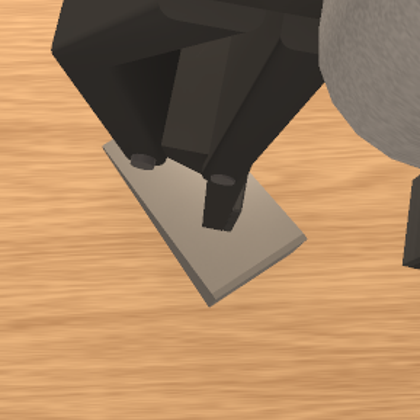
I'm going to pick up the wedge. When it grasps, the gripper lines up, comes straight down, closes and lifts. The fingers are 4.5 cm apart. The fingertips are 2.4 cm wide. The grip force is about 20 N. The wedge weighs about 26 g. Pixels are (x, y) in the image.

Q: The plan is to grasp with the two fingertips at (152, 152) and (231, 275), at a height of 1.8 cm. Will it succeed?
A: No.
